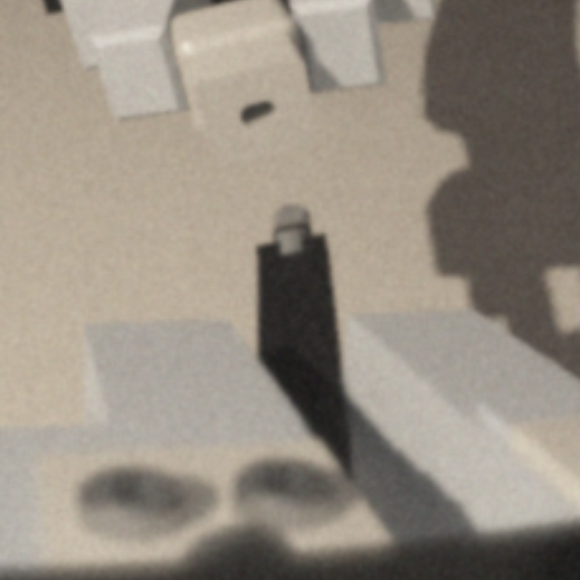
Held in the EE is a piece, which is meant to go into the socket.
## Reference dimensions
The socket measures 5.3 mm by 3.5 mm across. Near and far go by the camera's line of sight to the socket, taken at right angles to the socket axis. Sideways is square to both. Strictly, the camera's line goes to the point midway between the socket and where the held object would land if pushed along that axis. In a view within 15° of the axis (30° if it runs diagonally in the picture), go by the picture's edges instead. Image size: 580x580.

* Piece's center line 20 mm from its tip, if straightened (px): (323, 309)
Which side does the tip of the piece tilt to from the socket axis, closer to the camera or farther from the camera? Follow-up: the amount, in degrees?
6° farther
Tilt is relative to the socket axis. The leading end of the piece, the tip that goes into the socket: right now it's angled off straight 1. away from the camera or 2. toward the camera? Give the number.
1
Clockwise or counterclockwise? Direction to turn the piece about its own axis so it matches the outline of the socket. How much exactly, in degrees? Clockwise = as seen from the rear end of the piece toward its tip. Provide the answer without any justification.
1° clockwise
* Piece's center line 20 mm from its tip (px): (296, 302)
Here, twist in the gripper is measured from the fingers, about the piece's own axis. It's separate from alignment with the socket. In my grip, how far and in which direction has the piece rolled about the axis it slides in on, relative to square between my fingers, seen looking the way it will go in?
18° counterclockwise
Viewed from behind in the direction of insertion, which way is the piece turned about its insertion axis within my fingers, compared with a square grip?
Anticlockwise
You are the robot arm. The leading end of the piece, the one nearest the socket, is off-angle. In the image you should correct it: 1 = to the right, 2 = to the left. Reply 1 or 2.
2
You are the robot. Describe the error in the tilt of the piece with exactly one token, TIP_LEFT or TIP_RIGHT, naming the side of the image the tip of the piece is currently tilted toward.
TIP_RIGHT
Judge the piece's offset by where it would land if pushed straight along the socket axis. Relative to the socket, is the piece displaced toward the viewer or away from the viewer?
Away from the viewer
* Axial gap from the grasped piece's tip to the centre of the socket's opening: 22.2 mm
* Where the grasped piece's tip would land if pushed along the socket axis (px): (260, 127)
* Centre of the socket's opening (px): (258, 113)
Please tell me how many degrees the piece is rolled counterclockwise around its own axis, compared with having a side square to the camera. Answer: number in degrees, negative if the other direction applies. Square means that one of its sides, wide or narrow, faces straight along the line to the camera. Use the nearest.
+7
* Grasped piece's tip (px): (290, 210)
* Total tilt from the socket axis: 9°
